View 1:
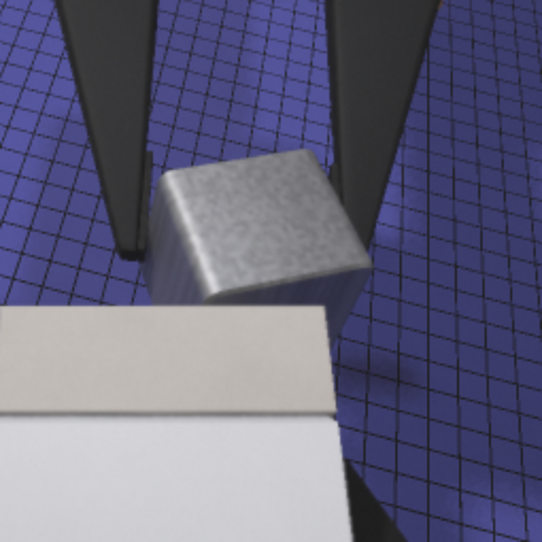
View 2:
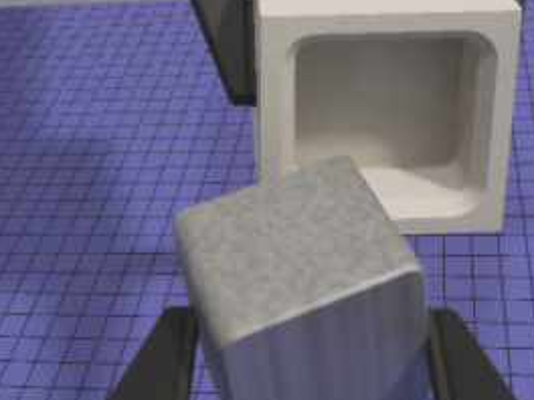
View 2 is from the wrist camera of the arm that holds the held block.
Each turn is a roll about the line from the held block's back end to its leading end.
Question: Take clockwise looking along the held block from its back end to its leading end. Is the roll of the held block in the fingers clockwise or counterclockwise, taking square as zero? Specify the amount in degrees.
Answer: counterclockwise, 7°

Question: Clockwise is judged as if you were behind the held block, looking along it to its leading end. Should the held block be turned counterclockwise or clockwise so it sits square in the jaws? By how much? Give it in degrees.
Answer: clockwise, 7°

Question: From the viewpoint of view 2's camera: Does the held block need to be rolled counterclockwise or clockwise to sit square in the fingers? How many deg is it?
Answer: clockwise, 7°

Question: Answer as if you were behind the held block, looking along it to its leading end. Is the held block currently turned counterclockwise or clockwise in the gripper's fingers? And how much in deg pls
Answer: counterclockwise, 7°
